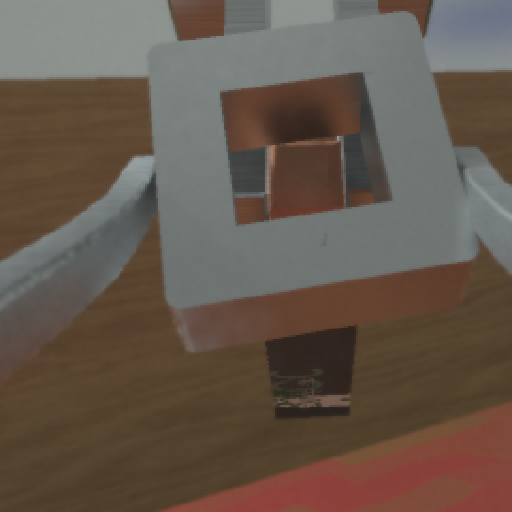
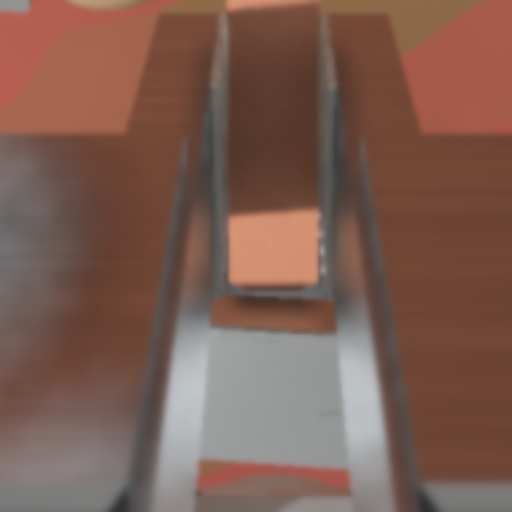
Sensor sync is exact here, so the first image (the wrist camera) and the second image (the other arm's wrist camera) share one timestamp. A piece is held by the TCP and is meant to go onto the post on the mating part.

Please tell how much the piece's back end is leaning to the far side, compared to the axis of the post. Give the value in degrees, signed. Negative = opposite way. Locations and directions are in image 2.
-1
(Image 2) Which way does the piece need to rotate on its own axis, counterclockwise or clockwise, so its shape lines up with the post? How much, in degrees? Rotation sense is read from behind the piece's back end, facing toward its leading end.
clockwise, 8°
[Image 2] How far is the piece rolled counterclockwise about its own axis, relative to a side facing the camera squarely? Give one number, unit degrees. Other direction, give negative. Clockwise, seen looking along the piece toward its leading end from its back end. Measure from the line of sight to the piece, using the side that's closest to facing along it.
8
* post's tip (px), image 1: (305, 167)
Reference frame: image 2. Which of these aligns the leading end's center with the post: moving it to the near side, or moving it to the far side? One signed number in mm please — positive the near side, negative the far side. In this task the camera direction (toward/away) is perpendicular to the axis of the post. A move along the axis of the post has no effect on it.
5.3
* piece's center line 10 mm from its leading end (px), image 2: (271, 342)
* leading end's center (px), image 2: (271, 265)
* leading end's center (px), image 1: (305, 201)
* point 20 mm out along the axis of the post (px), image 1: (303, 92)
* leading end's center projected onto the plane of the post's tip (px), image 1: (305, 202)
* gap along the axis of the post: 0.4 mm
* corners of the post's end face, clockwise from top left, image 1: (283, 148), (326, 147), (328, 186), (284, 188)
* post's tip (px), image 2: (273, 280)
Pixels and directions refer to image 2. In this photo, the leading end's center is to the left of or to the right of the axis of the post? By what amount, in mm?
left, 0.2 mm
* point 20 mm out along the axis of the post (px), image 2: (273, 436)
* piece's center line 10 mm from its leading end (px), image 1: (304, 166)
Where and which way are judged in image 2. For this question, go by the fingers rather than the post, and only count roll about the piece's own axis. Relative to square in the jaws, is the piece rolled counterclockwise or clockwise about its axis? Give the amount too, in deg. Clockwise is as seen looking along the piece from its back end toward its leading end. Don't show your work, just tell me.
counterclockwise, 8°
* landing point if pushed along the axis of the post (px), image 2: (271, 262)
